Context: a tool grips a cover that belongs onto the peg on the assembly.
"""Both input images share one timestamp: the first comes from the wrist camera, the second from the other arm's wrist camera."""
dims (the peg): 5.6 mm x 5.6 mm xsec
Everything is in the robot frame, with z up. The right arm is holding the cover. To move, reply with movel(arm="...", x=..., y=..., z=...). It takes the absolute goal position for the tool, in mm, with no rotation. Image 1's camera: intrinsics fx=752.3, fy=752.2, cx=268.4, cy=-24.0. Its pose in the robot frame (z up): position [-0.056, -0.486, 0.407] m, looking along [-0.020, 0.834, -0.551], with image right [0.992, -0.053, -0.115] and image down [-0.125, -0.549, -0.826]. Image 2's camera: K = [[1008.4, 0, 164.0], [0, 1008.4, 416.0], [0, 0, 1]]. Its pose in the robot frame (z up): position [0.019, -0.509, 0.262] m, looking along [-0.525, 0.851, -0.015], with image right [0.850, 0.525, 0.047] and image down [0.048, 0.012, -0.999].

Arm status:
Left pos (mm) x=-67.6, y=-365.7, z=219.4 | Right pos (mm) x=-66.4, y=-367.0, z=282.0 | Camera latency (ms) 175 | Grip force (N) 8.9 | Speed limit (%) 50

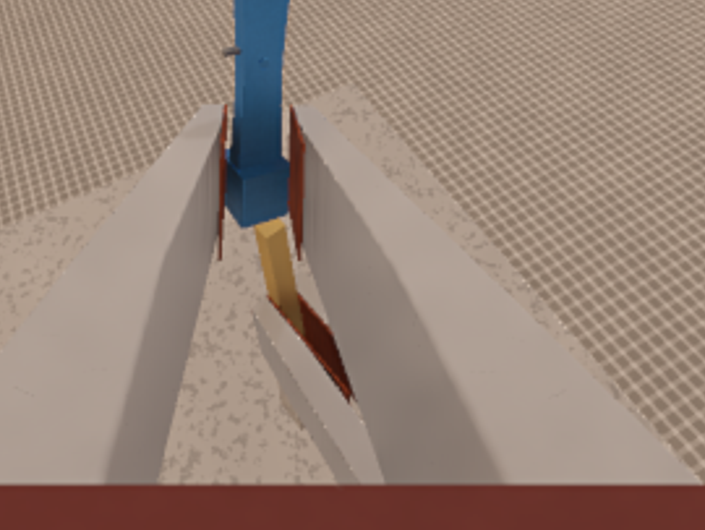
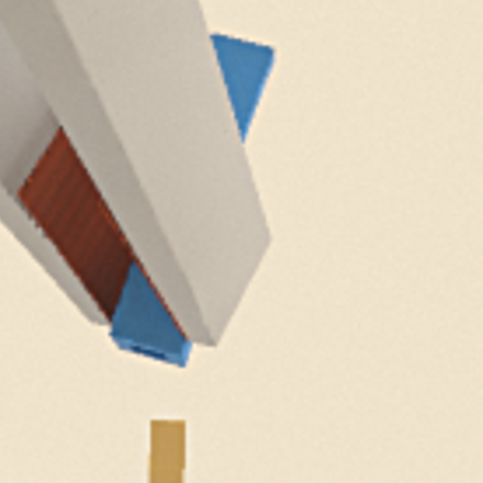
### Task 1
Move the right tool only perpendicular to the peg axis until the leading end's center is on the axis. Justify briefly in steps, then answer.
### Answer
Now at x=-66.4, y=-367.0, z=282.0
Move by x=2.3, y=3.3, z=0.1
x: -66.4 + 2.3 = -64.1
y: -367.0 + 3.3 = -363.7
z: 282.0 + 0.1 = 282.1
Answer: movel(arm="right", x=-64.1, y=-363.7, z=282.1)
